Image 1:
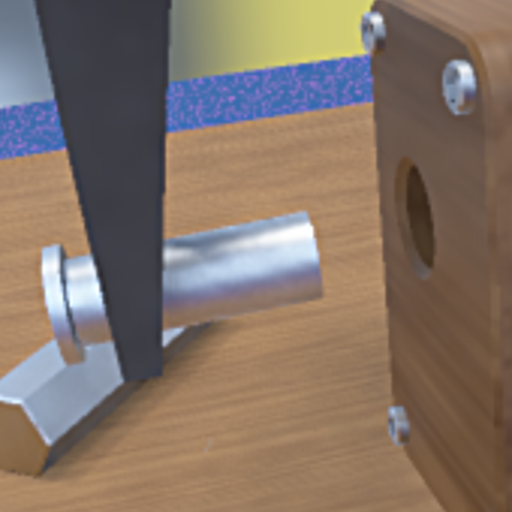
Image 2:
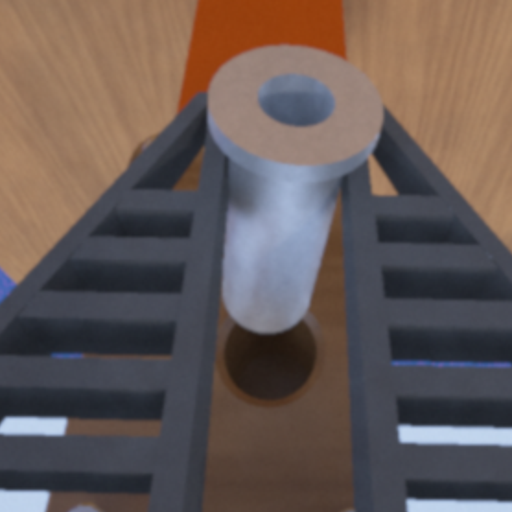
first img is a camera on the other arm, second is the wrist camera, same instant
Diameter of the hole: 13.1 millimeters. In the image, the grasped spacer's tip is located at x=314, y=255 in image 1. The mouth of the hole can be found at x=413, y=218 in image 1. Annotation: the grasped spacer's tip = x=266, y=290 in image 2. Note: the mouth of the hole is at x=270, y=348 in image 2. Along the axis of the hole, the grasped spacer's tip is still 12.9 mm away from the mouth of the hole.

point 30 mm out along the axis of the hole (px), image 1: x=173, y=257
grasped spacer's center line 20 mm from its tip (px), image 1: x=153, y=287
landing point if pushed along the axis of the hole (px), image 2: x=270, y=329
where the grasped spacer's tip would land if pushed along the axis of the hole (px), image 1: x=415, y=238
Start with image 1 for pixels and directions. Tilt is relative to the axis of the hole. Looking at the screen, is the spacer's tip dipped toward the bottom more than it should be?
No
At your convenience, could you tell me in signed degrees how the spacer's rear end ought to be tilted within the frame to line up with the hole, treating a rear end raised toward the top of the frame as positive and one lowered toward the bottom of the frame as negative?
+2.1°
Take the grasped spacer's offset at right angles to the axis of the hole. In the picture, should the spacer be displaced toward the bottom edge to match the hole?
No
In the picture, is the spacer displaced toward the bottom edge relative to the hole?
Yes
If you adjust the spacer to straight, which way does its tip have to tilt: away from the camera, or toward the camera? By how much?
Away from the camera, 7.9 degrees
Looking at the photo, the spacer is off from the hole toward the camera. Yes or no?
No
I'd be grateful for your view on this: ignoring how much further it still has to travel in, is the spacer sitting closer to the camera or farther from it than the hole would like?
farther
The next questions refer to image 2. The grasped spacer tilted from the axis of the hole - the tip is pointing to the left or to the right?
left
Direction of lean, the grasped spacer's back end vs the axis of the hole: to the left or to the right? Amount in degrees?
7.2° right
